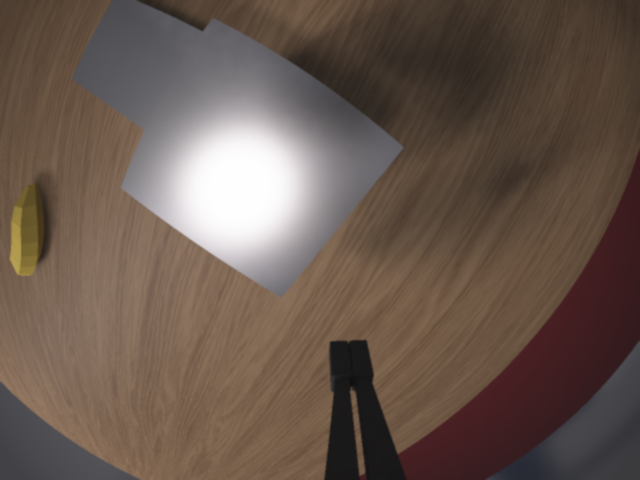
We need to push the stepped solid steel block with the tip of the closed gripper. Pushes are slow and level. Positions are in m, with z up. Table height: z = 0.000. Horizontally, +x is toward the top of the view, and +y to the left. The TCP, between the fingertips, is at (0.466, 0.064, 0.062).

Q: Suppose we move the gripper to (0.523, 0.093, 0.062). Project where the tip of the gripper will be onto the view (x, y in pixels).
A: (247, 185)

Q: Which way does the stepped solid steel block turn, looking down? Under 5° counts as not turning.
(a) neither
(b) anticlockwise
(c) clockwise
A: a

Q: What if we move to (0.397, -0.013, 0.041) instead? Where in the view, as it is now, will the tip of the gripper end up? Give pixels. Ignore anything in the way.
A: (459, 392)

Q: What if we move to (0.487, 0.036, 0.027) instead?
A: (405, 254)

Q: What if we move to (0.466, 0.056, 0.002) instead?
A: (352, 268)
